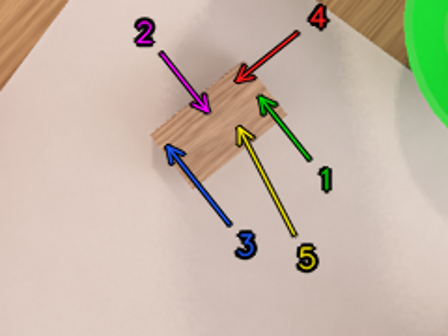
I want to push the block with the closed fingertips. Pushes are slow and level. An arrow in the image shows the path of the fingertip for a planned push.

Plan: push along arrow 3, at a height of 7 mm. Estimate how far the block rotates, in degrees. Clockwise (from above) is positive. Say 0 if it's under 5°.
44
